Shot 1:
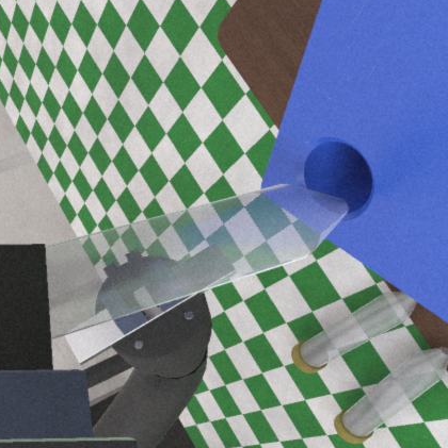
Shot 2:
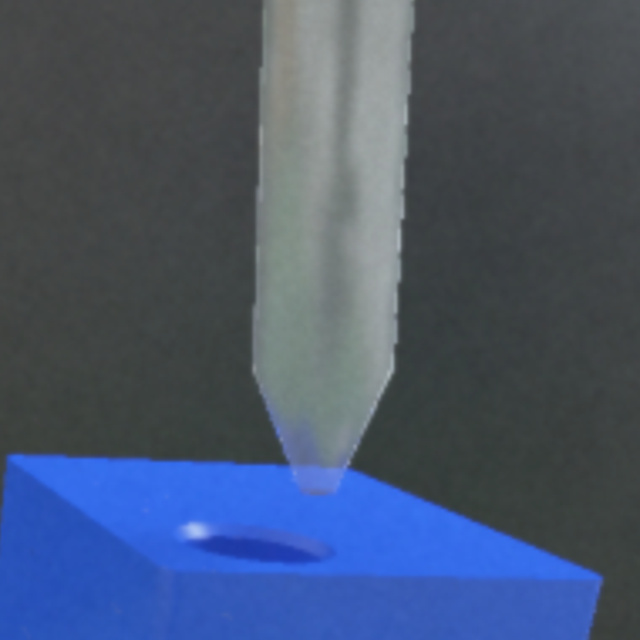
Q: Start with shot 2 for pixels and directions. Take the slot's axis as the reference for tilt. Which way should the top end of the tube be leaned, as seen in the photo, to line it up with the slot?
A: Right
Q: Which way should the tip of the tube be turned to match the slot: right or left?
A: Left
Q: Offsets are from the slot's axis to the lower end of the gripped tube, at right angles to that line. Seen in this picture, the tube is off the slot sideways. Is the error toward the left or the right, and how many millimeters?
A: Toward the right, 9 mm
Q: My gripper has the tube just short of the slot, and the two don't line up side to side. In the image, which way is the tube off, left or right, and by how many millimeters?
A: Right, 9 mm
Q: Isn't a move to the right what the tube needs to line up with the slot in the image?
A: No
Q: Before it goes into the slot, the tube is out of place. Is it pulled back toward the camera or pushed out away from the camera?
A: Pushed out
